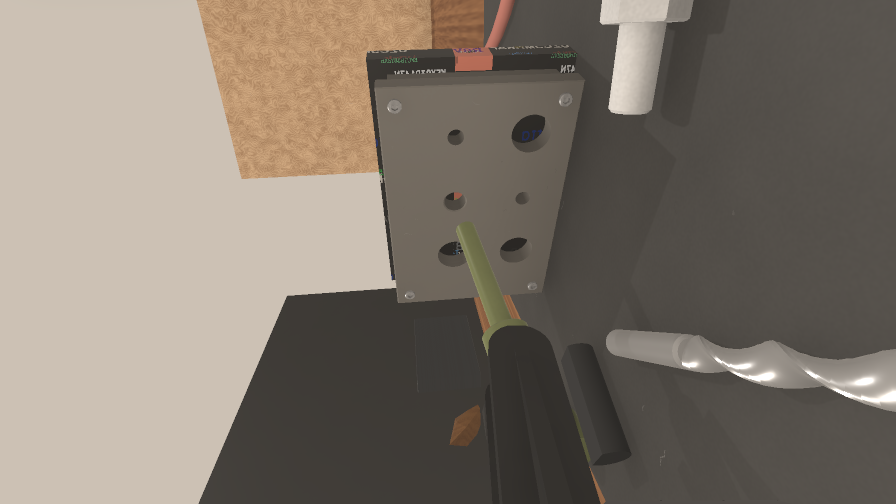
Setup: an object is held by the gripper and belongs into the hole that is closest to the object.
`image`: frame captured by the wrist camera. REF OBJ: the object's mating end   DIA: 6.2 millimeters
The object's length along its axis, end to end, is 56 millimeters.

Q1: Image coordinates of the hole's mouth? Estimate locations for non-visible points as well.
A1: (455, 202)
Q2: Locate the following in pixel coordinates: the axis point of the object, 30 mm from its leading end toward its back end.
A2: (494, 304)
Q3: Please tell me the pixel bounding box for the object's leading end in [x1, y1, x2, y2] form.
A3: [455, 221, 474, 235]
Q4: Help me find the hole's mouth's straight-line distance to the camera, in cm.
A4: 15.6 cm
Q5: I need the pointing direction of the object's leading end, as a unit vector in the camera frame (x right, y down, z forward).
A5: [-0.24, -0.74, 0.63]
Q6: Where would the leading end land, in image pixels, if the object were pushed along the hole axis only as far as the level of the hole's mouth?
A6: (458, 196)
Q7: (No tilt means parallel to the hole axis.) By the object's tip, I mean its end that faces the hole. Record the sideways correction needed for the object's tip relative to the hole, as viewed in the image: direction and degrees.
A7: Right, 6.4°
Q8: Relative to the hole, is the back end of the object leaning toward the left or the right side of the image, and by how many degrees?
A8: Toward the right side, 6.4 degrees
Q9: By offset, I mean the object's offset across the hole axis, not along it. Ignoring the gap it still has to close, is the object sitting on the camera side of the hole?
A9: Yes
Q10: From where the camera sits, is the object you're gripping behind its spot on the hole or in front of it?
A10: In front
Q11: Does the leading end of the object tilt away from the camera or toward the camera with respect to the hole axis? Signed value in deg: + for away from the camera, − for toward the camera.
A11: -10.6
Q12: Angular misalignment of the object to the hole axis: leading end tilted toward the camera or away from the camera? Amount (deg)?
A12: Toward, 10.6 deg
